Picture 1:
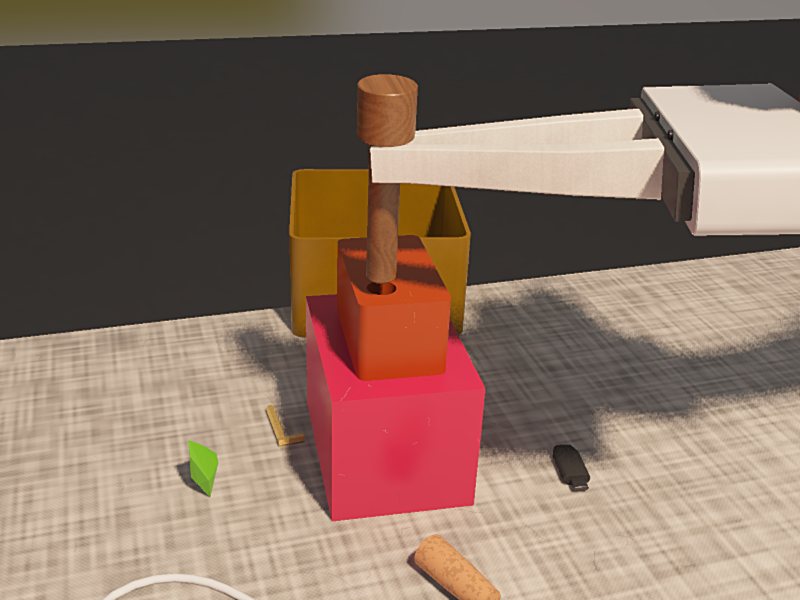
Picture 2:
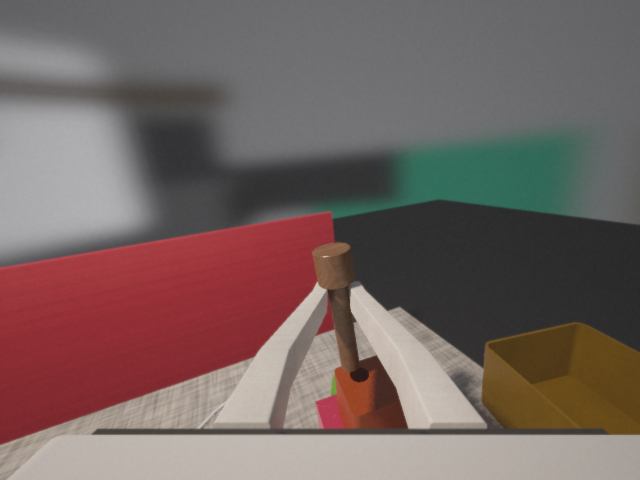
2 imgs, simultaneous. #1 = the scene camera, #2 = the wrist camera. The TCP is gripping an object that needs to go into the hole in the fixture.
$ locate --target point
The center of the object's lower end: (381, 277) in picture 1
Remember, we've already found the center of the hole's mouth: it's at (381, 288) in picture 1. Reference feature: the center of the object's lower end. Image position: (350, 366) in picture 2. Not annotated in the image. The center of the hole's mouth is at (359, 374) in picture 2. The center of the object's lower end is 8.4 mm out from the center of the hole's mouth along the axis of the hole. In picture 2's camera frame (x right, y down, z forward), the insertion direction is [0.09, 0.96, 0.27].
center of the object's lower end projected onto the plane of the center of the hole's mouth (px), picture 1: (380, 293)
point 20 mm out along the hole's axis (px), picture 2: (357, 351)
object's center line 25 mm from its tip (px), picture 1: (382, 228)
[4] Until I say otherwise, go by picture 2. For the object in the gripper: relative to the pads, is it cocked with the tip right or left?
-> right
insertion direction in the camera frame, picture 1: [-0.04, 0.88, 0.48]
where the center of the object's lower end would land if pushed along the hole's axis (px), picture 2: (351, 375)
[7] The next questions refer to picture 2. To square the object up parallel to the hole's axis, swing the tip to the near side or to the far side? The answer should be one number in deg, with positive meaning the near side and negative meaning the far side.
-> 0.7
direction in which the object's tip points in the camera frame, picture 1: [-0.04, 0.84, 0.53]
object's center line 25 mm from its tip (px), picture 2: (345, 337)
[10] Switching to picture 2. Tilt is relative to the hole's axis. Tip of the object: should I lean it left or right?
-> Left.
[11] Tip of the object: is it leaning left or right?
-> Right.
